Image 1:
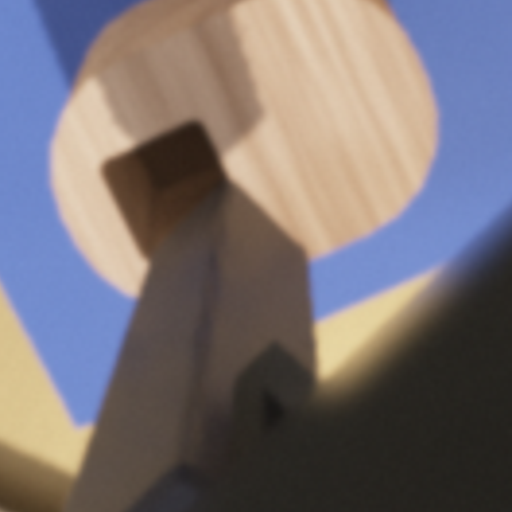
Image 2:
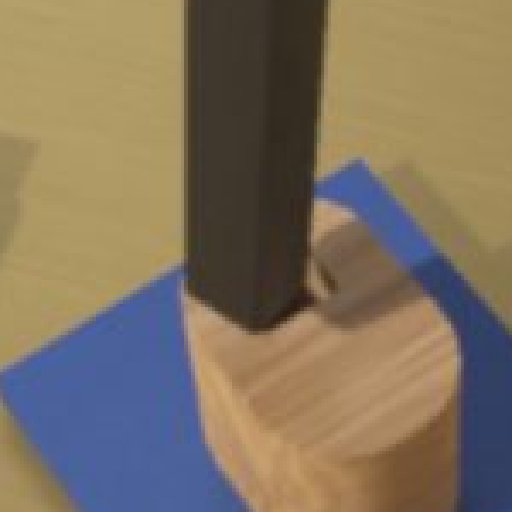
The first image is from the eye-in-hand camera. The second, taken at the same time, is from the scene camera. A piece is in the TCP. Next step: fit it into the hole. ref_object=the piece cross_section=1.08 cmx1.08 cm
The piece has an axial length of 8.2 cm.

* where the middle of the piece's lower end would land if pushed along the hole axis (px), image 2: (251, 324)
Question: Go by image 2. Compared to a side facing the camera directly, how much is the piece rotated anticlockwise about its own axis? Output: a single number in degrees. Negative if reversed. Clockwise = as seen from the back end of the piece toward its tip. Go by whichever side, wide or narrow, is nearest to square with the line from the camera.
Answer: -34
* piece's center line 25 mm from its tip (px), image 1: (221, 321)
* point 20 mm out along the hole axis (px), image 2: (264, 187)
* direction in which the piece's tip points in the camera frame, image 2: [-0.03, 0.60, 0.80]
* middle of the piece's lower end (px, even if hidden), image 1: (229, 256)
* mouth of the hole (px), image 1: (172, 191)
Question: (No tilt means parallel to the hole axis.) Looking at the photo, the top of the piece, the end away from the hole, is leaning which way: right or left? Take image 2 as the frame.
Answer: right
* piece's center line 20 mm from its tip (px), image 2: (250, 182)
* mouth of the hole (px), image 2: (275, 280)
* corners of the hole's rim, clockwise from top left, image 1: (93, 164), (200, 114), (250, 219), (145, 266)
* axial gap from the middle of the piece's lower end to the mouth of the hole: 9 mm
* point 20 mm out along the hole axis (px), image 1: (165, 253)
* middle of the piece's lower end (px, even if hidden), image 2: (246, 286)
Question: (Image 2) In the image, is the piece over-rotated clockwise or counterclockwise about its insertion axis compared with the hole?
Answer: counterclockwise
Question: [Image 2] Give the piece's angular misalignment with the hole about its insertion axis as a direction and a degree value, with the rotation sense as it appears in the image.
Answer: anticlockwise 20 deg
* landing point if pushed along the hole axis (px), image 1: (229, 229)
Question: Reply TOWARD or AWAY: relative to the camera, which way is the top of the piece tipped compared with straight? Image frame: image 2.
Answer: AWAY
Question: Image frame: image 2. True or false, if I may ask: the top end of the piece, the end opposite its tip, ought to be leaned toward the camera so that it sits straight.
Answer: True
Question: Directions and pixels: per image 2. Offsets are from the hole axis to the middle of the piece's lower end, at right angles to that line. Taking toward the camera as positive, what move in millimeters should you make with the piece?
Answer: -6 mm
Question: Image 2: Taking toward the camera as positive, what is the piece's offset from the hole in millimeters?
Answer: 6 mm
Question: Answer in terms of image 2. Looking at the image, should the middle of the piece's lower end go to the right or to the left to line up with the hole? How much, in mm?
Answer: 3 mm right
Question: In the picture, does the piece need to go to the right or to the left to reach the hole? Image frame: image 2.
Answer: It needs to go to the right.
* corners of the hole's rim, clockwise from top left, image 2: (210, 271), (287, 225), (340, 289), (262, 337)
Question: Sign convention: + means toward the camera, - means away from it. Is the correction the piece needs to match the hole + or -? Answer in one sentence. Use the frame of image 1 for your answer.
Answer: The correction is +.
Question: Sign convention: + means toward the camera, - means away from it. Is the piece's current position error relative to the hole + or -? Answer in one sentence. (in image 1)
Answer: The error is -.
